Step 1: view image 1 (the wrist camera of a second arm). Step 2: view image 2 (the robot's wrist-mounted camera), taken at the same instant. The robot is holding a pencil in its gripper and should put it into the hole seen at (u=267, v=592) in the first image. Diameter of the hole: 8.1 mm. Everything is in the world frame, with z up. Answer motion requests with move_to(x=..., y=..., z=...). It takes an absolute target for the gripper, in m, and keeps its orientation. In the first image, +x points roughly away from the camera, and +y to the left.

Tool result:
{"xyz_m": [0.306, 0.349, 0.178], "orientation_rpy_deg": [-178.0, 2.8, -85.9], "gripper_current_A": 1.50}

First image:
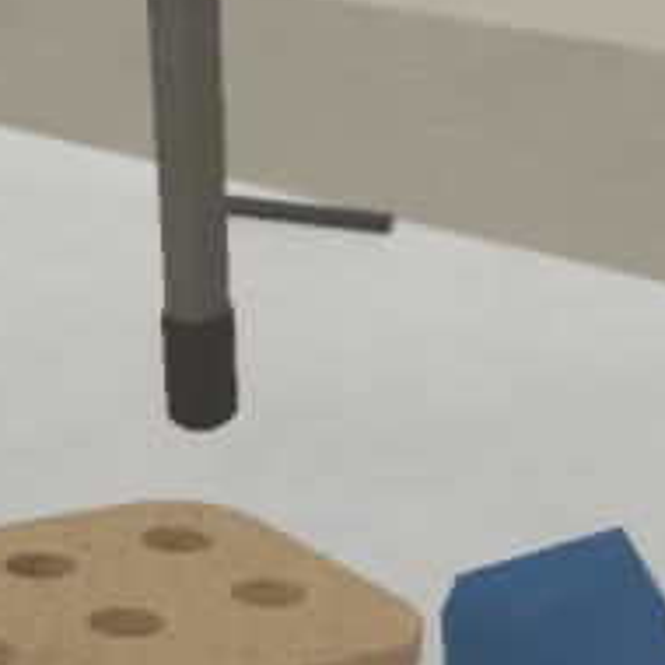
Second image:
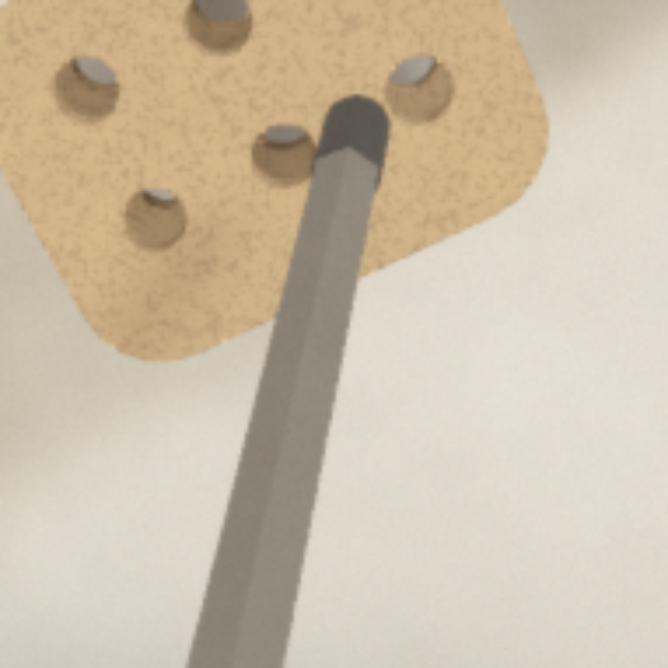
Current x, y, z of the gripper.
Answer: [0.306, 0.349, 0.178]
